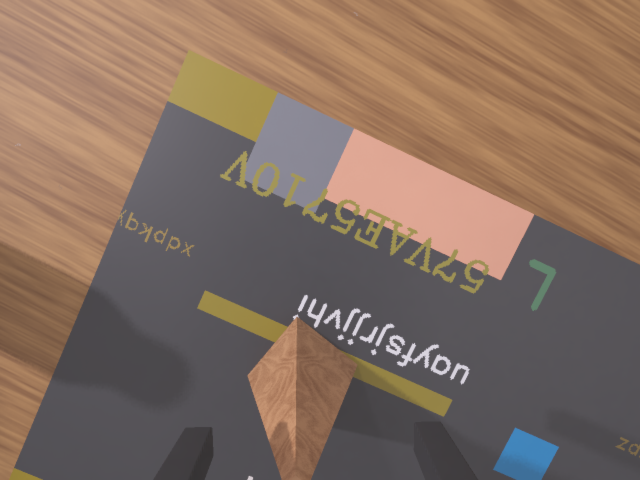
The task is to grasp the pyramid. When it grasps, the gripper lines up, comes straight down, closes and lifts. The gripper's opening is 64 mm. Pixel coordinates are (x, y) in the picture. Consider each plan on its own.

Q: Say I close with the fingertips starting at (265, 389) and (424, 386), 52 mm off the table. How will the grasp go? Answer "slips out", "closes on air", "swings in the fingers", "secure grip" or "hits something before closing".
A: slips out

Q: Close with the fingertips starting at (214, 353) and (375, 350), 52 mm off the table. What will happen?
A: The fingers miss it, and close on air.
